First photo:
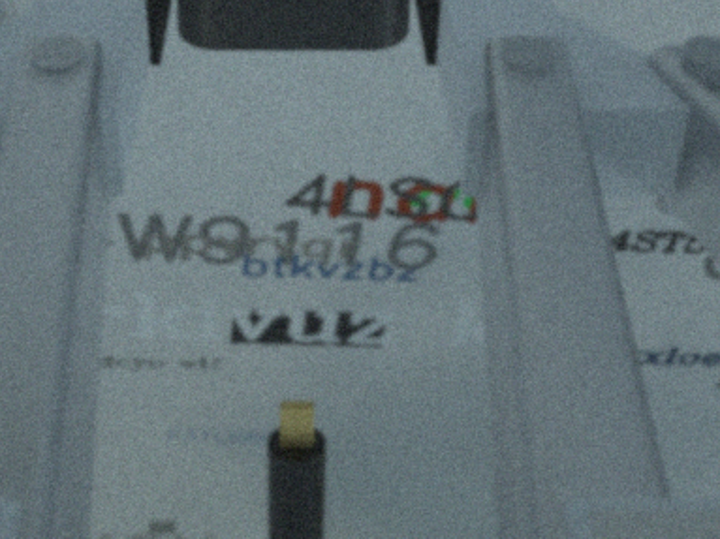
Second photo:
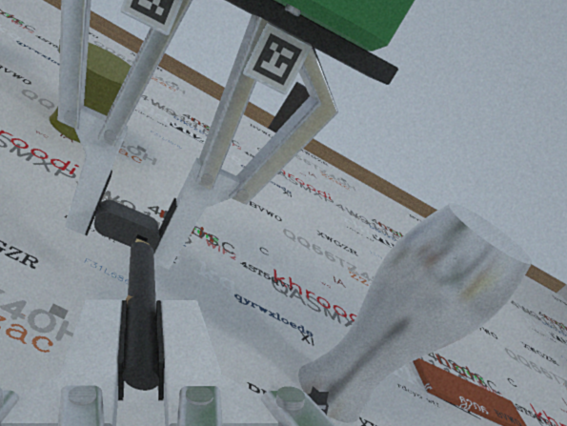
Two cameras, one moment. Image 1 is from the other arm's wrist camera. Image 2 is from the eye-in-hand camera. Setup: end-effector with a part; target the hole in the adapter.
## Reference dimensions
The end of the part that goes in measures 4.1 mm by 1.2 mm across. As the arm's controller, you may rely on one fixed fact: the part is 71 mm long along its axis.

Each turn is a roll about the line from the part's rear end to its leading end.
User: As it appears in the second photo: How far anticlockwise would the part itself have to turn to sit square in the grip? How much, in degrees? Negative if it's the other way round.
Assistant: 23
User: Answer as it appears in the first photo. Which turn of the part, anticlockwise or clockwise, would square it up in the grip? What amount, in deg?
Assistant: 23 degrees clockwise
